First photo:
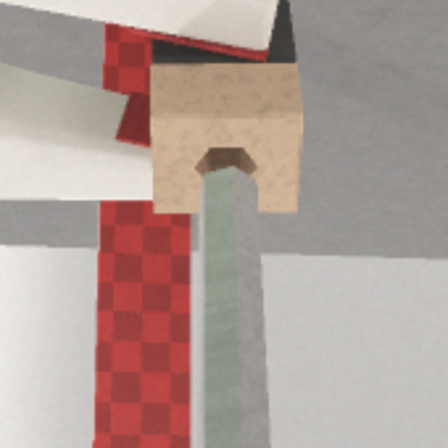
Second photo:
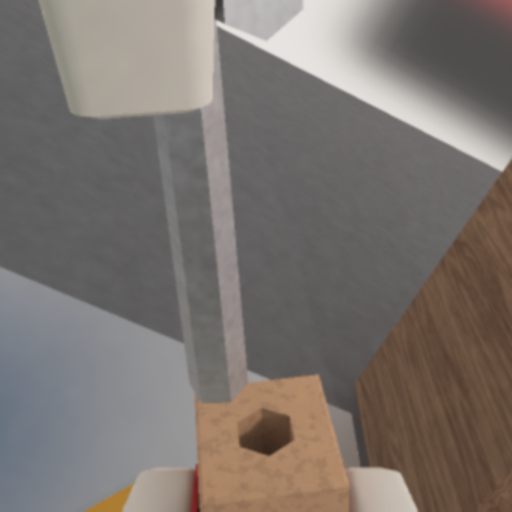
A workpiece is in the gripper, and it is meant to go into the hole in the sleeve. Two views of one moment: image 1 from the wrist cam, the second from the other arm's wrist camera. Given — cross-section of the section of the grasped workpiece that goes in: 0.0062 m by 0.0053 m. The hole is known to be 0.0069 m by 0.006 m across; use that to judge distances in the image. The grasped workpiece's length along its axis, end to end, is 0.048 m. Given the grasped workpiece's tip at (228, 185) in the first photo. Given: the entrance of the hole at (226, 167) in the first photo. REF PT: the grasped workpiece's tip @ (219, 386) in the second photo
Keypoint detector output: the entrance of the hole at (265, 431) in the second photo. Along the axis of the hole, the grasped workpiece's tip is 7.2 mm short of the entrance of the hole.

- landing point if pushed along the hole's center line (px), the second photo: (222, 437)
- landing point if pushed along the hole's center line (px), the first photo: (225, 135)

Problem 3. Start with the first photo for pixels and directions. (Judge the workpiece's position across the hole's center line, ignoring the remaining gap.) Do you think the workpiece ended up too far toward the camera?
Yes

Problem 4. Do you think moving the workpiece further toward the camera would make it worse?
Yes
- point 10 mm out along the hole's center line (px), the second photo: (262, 359)

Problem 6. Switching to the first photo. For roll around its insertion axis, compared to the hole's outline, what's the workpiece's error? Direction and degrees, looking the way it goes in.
Counterclockwise 20°
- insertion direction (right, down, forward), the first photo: [0.02, -0.60, 0.80]
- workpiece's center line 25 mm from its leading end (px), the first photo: (232, 396)

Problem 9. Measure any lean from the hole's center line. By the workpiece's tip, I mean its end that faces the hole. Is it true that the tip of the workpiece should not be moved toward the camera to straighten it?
No

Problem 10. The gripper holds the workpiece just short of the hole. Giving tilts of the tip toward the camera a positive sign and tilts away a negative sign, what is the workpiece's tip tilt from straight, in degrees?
-2°
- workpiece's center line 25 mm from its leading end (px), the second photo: (195, 176)
